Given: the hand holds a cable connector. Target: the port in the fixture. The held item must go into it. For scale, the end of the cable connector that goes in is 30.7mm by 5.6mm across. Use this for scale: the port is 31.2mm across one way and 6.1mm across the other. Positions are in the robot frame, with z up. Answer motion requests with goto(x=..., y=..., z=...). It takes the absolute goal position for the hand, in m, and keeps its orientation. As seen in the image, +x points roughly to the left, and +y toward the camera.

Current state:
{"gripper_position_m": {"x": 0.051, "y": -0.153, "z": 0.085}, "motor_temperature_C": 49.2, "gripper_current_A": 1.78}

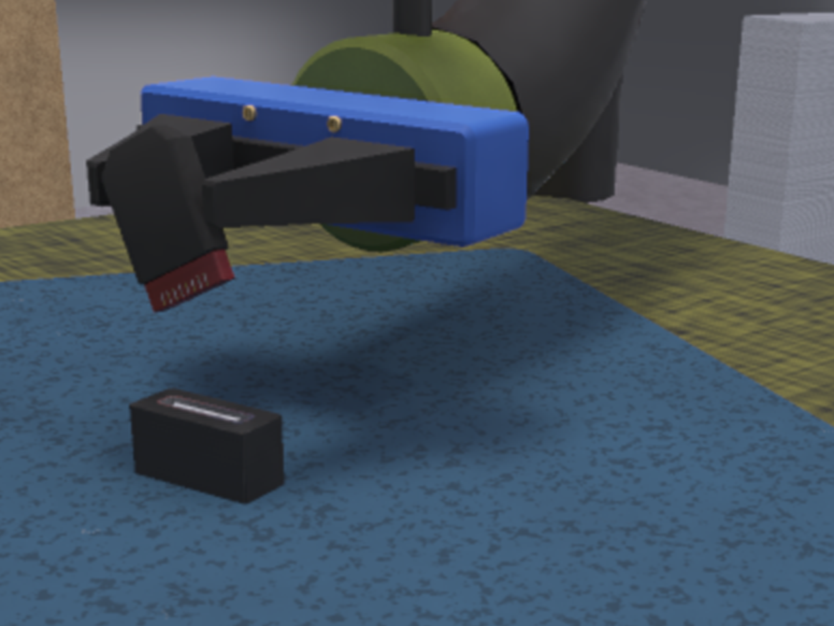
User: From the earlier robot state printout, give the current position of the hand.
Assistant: {"x": 0.051, "y": -0.153, "z": 0.085}
